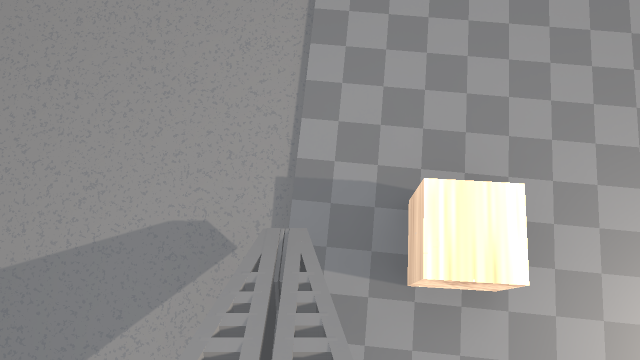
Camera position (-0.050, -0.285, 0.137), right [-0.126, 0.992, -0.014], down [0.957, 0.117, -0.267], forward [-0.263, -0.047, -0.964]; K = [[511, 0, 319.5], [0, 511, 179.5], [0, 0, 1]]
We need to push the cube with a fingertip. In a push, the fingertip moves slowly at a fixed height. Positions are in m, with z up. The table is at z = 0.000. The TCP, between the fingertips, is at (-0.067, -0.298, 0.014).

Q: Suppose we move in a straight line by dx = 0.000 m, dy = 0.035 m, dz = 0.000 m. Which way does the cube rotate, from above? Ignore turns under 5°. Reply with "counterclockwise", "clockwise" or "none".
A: counterclockwise

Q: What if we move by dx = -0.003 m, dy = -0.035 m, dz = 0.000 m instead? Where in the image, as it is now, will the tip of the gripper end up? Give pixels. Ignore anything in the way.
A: (146, 212)

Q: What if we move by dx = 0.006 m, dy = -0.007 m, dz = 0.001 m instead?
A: (250, 264)
